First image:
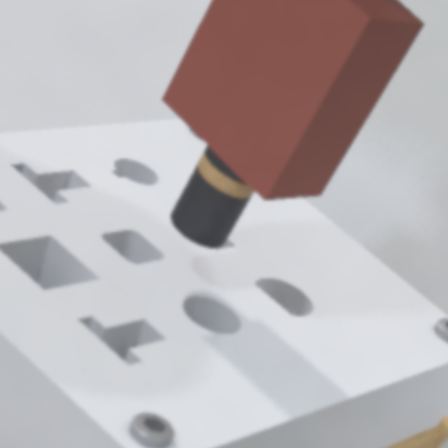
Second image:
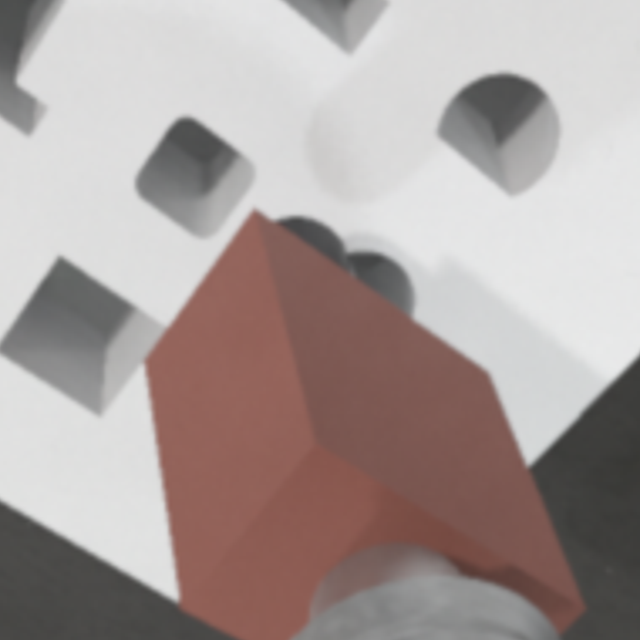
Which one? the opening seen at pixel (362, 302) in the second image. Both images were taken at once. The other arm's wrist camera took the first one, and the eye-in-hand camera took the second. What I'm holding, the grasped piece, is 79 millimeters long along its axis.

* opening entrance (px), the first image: (211, 314)
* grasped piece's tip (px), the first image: (197, 229)
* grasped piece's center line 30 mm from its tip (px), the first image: (287, 67)
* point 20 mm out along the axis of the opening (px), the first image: (258, 207)
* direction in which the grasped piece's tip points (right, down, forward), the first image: [-0.52, 0.67, 0.53]
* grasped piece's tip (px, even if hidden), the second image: (293, 269)
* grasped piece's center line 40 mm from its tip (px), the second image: (372, 554)
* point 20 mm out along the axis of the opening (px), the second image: (377, 421)
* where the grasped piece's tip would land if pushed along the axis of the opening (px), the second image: (289, 220)
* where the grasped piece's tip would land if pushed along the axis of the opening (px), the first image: (178, 276)
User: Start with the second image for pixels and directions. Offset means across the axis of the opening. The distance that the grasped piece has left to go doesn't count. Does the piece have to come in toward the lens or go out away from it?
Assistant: out
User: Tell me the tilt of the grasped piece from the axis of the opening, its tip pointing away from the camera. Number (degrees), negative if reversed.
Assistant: -1.1
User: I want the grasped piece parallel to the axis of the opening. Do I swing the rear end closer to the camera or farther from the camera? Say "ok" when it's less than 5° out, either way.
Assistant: ok
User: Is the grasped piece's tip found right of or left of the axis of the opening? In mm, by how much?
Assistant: left, 5.7 mm
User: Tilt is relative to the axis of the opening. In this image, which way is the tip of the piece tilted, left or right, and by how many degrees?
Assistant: Left, 5.8 degrees
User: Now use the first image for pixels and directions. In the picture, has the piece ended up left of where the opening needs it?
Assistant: Yes
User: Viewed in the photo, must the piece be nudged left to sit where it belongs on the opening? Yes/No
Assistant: No
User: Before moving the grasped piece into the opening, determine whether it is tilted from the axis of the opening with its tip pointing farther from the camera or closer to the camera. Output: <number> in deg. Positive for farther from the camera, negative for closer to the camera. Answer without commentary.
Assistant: 0.0
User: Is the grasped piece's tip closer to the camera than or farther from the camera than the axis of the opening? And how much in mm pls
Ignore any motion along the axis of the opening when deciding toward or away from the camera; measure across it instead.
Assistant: farther, 7.0 mm
